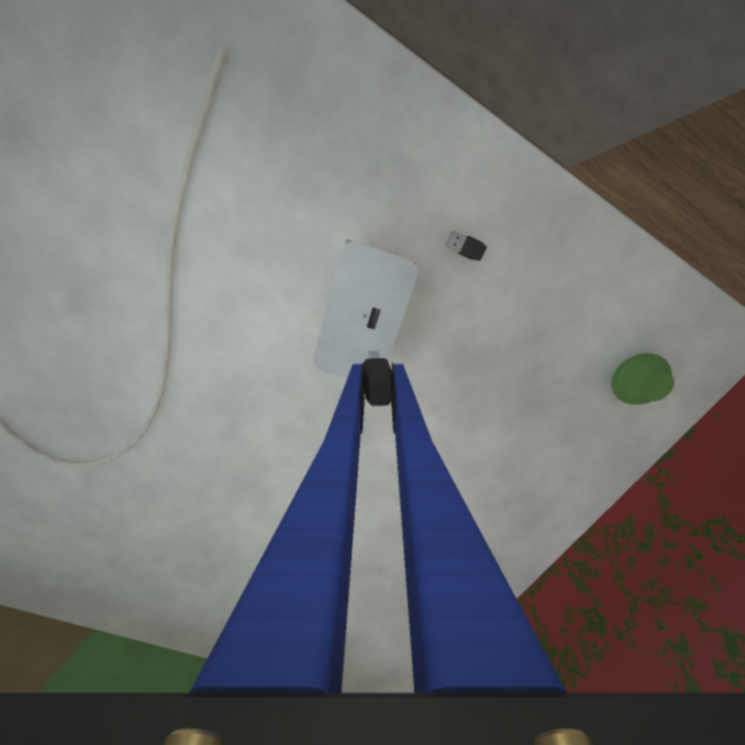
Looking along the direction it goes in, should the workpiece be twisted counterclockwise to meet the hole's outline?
No.

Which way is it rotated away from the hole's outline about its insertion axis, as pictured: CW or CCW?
CCW

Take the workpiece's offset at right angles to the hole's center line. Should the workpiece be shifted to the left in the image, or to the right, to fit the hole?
It should be shifted to the right.

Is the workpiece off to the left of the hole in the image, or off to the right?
It's off to the left.

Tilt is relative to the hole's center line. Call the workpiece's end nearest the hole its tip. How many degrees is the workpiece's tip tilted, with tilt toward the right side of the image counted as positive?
-3°

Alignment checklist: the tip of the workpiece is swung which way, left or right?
left

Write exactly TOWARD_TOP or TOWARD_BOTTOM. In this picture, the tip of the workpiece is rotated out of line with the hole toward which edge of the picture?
TOWARD_TOP

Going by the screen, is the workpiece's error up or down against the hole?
The error is down on the screen.

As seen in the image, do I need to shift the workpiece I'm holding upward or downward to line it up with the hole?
upward
